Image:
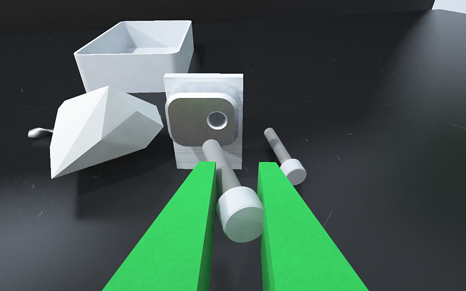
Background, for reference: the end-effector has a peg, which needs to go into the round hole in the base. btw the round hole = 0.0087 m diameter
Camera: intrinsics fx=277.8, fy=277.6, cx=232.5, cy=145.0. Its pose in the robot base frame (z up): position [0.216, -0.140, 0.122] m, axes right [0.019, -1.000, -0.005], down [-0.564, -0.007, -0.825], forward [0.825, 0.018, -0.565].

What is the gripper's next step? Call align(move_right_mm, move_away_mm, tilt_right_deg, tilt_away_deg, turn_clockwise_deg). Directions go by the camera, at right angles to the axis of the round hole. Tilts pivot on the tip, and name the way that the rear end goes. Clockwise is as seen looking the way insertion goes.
align(1.1, -0.5, -15, 11, 0)

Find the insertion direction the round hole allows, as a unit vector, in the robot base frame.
[1.00, 0.00, 0.00]

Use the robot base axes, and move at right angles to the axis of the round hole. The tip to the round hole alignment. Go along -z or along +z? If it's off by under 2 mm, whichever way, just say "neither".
neither

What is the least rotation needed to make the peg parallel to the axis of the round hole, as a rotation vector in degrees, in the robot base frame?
[0, -9, -17]

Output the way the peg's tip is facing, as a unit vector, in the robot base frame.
[0.95, 0.28, -0.15]

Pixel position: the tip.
[210, 147]

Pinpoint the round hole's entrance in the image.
[217, 120]

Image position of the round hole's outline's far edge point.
[216, 127]

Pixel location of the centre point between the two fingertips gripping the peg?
[237, 175]

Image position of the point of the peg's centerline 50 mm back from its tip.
[246, 223]

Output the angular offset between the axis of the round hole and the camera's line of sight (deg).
30 degrees

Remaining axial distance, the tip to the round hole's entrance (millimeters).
23.0 mm

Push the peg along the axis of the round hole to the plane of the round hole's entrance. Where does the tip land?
[214, 121]
